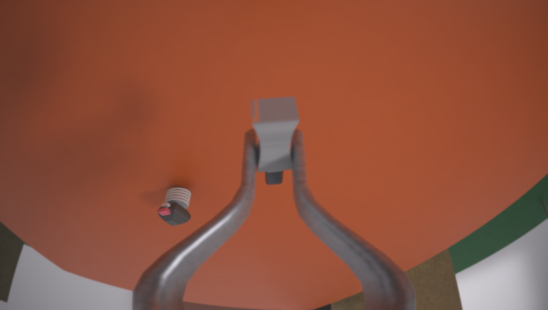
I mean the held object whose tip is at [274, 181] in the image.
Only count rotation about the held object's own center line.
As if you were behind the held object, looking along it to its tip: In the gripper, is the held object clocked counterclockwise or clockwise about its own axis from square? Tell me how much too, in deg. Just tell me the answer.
Counterclockwise, 5.7°
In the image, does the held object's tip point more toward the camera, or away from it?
Away
